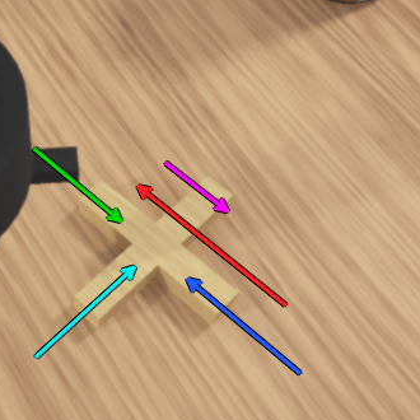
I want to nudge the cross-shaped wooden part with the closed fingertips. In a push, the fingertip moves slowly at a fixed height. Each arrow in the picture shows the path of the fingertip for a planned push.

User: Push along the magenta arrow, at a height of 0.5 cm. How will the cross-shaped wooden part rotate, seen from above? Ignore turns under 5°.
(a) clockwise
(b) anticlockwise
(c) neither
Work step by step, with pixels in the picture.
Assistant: The push goes from (166, 163) to (226, 210).
In the picture, it goes mostly right.
The center of mass is at (155, 250).
The push's line passes above the center of mass.
Pushing right, above the center of mass, turns it clockwise.
Answer: a
